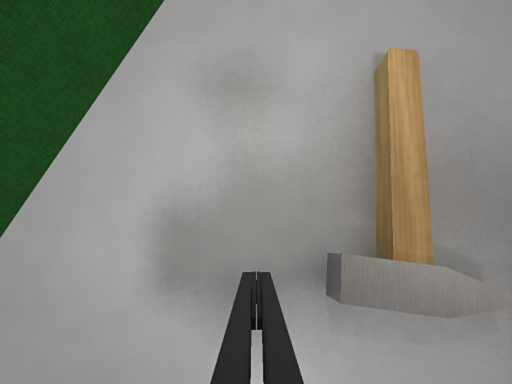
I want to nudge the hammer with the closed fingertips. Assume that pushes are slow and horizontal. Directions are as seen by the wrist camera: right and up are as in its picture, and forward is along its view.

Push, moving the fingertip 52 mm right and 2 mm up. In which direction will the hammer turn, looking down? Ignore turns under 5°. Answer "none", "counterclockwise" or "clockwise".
none

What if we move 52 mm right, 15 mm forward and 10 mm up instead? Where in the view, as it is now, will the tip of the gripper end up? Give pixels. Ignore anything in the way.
(336, 252)

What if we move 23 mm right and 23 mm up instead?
(295, 237)

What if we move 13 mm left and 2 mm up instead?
(233, 273)

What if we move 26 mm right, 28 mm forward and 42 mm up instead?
(293, 201)

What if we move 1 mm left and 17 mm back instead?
(254, 289)

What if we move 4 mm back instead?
(256, 279)

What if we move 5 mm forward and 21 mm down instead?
(256, 308)
